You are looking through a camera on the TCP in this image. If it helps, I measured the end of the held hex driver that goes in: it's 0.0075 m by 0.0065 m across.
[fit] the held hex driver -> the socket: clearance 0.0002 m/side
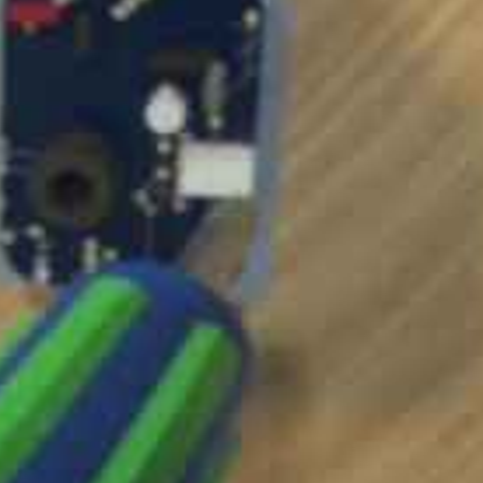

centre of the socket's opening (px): x=70, y=192
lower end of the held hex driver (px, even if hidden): x=238, y=215
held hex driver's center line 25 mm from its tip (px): x=188, y=294
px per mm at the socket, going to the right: 6.4
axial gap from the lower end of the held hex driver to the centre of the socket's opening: 12.0 mm
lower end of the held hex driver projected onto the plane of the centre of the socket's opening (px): x=240, y=182
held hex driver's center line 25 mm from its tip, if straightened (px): x=232, y=301

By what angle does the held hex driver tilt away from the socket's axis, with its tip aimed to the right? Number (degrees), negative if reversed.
13

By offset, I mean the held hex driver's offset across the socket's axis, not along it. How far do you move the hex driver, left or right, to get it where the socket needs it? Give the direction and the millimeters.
25.1 mm left

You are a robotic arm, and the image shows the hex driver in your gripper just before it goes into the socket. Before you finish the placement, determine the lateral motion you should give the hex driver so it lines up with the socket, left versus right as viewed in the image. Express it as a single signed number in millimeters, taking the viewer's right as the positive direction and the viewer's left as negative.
-25.1 mm

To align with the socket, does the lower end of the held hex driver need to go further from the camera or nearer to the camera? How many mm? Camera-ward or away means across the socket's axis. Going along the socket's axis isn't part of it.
7.6 mm further

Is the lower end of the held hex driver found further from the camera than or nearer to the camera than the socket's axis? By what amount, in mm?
7.6 mm nearer
